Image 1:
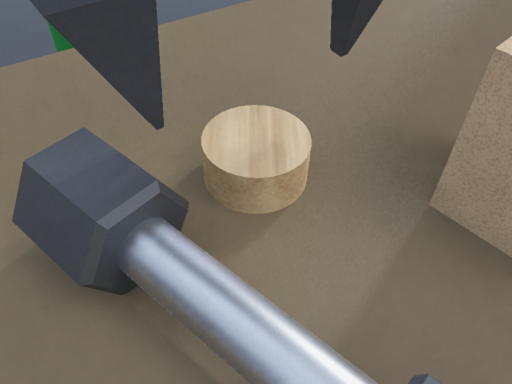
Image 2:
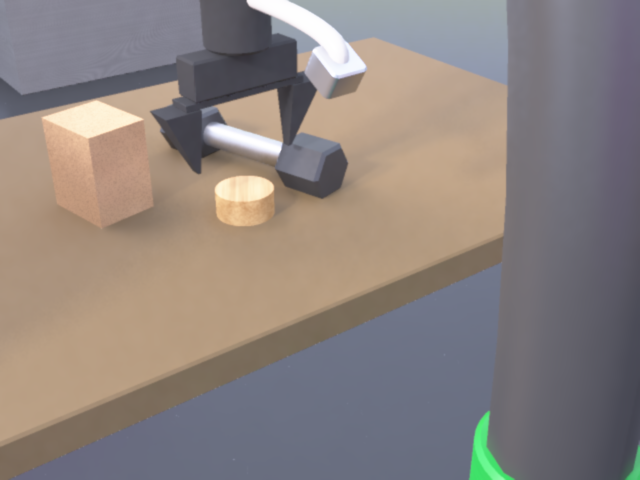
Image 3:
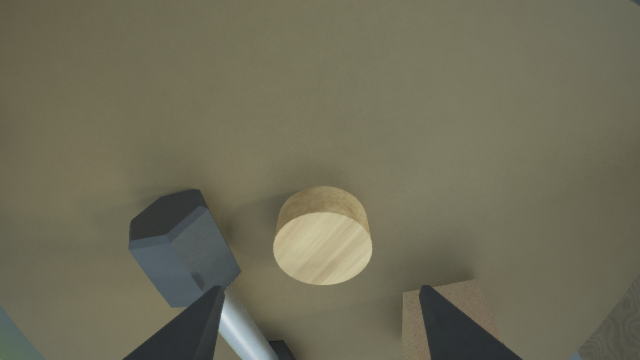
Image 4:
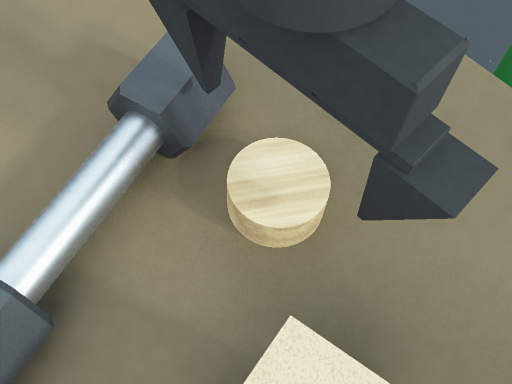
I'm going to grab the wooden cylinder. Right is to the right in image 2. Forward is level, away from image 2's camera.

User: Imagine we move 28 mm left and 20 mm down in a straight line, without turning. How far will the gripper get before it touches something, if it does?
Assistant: All the way
